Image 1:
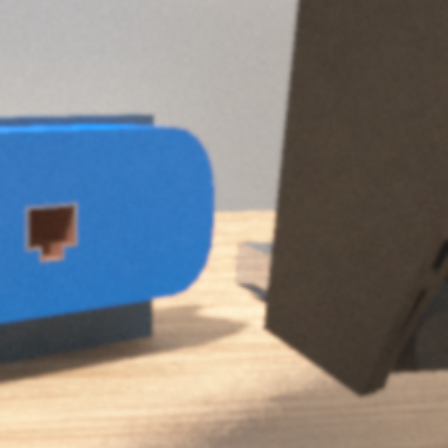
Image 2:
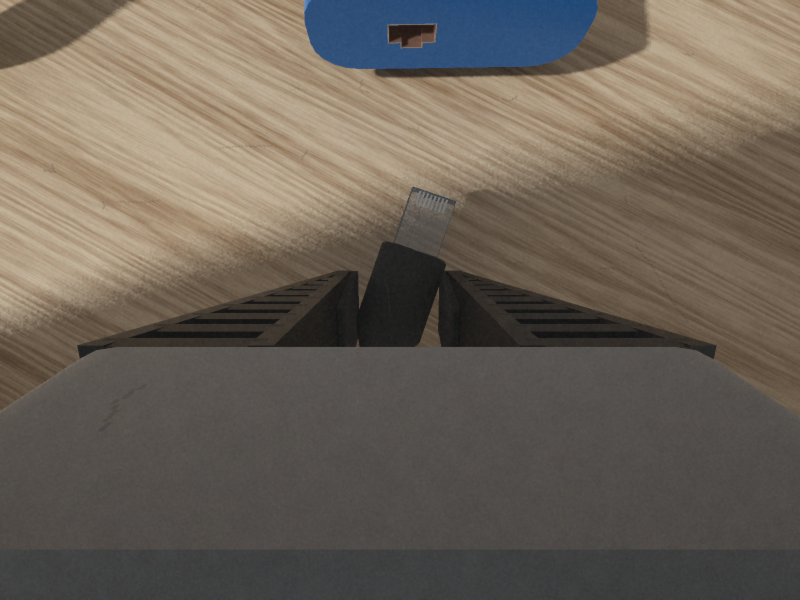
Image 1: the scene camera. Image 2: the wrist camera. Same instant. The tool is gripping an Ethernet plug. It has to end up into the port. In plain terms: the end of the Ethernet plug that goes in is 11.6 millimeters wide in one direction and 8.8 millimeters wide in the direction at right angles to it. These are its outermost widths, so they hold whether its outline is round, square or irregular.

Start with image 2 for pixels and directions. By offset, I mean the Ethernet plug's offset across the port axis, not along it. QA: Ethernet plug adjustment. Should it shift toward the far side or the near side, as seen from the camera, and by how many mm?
Near side, 3 mm
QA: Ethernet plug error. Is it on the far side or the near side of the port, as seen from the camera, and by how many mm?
Far side, 3 mm
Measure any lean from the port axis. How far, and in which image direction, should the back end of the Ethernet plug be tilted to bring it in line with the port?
20.2° to the right
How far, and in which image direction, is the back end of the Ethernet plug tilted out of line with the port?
20.2° to the left
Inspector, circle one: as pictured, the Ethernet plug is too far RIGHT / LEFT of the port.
Right
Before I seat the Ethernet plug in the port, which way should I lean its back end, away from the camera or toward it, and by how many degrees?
Toward the camera, by 6.5 degrees.
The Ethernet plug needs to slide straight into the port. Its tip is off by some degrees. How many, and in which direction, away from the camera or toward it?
6.5 degrees, toward the camera.
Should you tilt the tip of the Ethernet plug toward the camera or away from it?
away
